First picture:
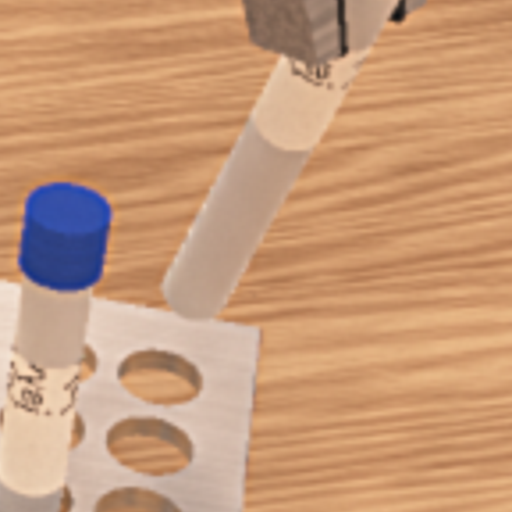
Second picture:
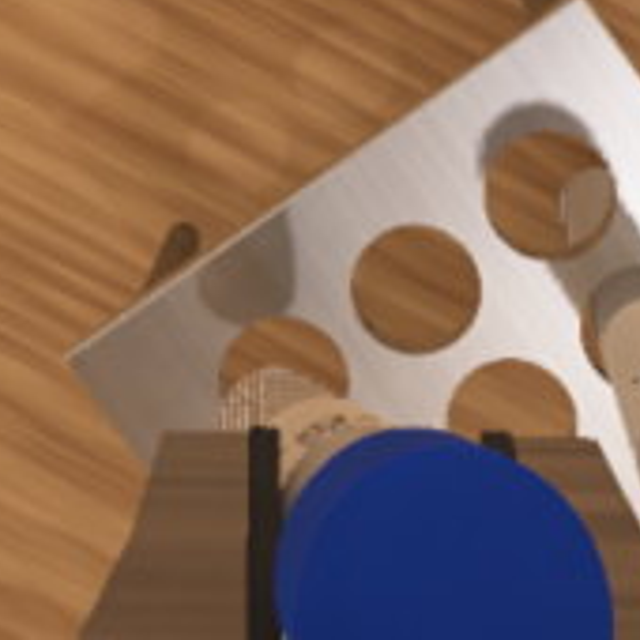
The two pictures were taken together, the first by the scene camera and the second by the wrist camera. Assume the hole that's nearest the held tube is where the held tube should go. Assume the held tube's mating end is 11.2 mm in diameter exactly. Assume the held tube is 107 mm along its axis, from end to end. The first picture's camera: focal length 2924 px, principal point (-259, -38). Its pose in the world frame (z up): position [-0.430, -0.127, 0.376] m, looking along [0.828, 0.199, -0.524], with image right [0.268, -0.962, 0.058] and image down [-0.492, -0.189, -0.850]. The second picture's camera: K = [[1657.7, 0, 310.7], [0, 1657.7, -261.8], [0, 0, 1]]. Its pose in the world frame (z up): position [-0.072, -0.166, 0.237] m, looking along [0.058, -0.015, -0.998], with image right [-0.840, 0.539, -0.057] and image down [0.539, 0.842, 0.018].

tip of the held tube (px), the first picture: (192, 295)
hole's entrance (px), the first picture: (160, 377)
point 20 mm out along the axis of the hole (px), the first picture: (175, 286)
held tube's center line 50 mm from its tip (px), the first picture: (282, 131)
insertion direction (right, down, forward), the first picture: [-0.06, 0.85, 0.52]
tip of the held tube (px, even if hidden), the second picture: (272, 425)
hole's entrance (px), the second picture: (283, 381)
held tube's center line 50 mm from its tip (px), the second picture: (320, 477)
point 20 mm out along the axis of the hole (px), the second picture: (269, 460)
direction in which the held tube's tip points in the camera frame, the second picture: [-0.09, 0.32, 0.94]
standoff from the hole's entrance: 21 mm
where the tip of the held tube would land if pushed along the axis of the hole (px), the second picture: (287, 347)
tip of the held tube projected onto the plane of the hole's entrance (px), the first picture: (175, 389)
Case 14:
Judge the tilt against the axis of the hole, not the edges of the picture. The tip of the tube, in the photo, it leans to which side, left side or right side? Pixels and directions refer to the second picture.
left
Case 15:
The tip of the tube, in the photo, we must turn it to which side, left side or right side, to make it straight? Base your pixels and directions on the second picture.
right
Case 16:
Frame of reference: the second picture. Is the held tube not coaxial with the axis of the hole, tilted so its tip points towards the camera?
no
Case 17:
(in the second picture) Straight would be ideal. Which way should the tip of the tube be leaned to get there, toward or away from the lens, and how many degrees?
Toward the lens, 21°
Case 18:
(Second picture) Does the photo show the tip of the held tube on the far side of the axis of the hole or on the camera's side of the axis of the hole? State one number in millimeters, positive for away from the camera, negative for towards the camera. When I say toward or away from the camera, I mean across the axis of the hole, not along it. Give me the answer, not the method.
-4
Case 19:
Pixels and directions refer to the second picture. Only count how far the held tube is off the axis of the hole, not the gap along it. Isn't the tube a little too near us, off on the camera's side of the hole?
Yes
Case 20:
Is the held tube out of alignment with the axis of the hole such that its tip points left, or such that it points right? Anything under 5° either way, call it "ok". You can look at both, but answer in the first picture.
left
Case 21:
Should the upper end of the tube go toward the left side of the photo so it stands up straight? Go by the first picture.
Yes
